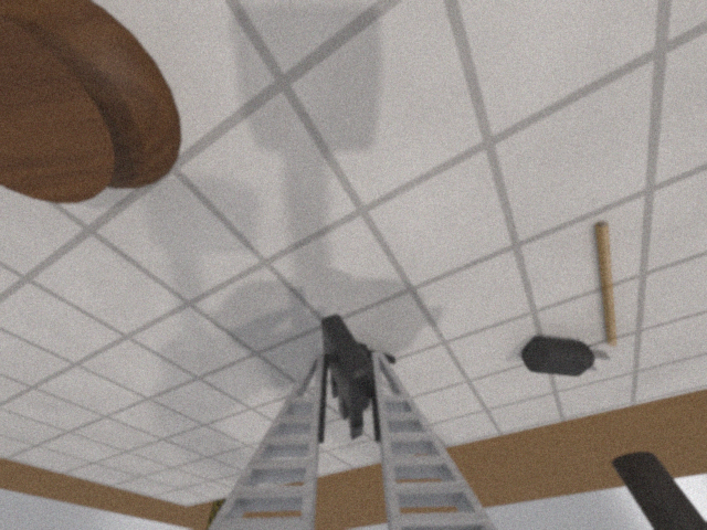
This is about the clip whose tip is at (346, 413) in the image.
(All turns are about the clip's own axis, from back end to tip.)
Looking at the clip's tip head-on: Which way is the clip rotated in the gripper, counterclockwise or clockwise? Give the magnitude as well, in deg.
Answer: 24° clockwise

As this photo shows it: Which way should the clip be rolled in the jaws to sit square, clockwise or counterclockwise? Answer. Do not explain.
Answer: clockwise

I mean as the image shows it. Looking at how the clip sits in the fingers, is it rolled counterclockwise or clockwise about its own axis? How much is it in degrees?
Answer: 24° counterclockwise

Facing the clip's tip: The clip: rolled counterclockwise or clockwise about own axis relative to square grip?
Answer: clockwise
